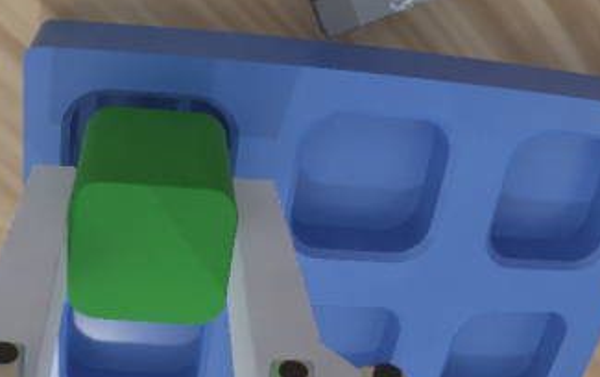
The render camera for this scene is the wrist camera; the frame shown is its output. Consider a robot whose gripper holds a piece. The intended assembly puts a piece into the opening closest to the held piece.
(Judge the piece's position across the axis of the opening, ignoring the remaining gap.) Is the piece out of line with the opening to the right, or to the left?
right
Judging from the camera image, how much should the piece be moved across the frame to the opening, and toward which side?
1.3 mm toward the left
